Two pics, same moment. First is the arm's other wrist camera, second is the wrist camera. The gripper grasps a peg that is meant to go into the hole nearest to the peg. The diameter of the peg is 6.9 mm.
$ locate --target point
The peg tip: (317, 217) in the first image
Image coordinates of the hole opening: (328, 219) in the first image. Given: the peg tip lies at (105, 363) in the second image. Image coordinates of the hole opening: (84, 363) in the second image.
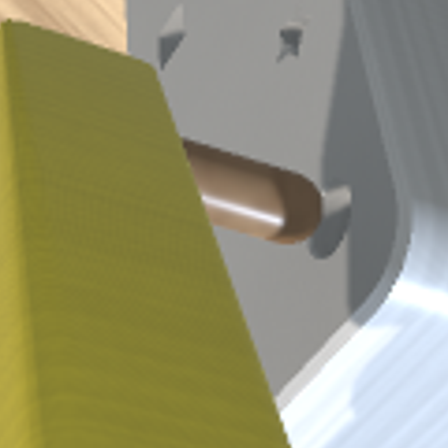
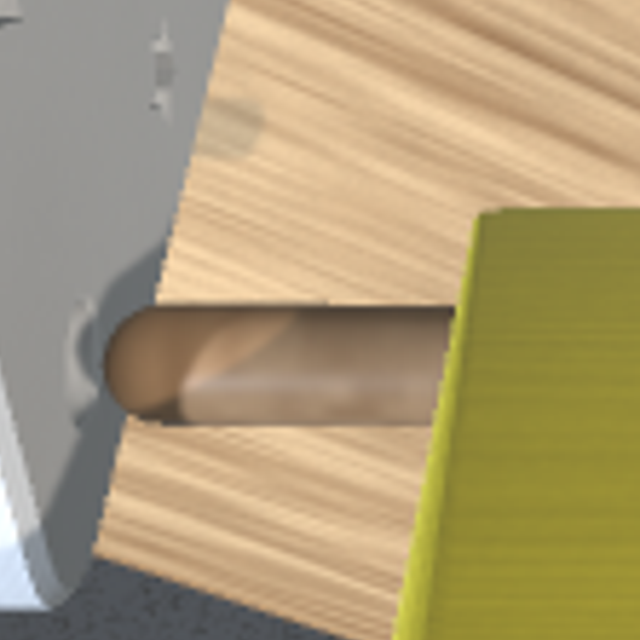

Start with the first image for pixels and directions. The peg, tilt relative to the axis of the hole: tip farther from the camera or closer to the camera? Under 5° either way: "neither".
neither
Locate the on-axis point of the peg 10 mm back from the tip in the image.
(223, 189)
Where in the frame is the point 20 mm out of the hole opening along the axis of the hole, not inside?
(137, 162)
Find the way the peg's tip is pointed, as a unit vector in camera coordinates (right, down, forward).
[0.90, 0.30, 0.31]
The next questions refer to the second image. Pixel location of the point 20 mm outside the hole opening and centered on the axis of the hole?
(442, 365)
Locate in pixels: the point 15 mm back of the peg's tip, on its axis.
(374, 365)
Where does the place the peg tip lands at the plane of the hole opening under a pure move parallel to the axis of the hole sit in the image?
(83, 363)
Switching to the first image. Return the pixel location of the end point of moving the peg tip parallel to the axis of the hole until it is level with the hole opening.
(328, 220)
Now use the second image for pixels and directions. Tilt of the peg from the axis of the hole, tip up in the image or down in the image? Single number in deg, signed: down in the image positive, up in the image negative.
0
